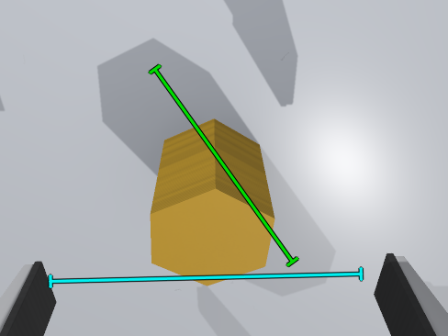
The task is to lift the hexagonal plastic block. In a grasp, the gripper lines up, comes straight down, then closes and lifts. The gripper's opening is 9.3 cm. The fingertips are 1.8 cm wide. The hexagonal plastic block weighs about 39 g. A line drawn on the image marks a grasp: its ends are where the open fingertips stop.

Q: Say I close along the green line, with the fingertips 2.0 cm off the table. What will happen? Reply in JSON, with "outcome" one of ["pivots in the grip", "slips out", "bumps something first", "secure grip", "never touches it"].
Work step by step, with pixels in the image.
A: Open fingertips: [154, 69] and [292, 261]
Way in: clear.
The fingers overlap it by 1.8 cm from their tips.
Width at the pads: 3.5 cm
Once gripped, the pads press on it head-on.
Weight: about 39 g
Center of mass: [210, 198], 1.2 cm horizontally from the middle of where it's gripped
The pads can hold that.
Answer: {"outcome": "secure grip"}
